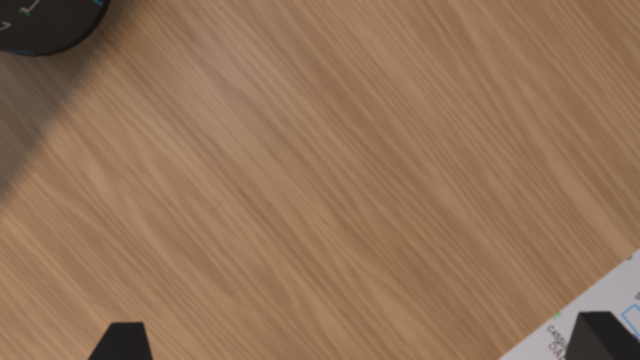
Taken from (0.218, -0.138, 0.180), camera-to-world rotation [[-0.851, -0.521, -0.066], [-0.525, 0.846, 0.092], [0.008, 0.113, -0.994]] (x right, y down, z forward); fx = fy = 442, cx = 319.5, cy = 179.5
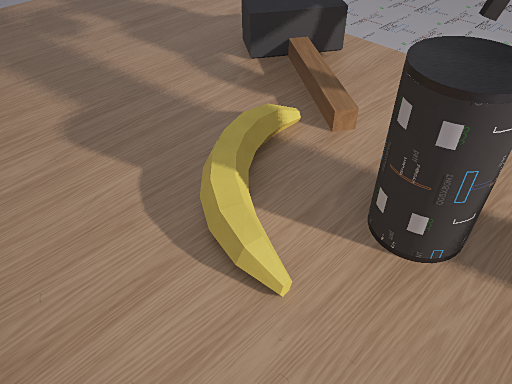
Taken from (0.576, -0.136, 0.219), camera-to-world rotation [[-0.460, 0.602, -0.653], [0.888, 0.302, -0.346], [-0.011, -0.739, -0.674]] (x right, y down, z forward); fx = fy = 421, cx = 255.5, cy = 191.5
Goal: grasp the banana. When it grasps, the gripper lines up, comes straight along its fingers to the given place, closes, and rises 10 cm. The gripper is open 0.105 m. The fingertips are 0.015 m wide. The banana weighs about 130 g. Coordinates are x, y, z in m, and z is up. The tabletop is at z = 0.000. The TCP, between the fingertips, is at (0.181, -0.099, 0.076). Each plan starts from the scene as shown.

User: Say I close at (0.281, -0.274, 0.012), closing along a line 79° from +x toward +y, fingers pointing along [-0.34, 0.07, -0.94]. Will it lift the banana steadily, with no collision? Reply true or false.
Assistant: true

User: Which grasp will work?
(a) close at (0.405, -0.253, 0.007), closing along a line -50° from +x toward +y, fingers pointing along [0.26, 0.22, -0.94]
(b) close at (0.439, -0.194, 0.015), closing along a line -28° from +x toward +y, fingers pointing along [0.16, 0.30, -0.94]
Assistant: (a)

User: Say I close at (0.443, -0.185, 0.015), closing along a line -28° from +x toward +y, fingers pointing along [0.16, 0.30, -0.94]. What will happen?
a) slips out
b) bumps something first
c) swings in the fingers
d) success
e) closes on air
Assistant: e
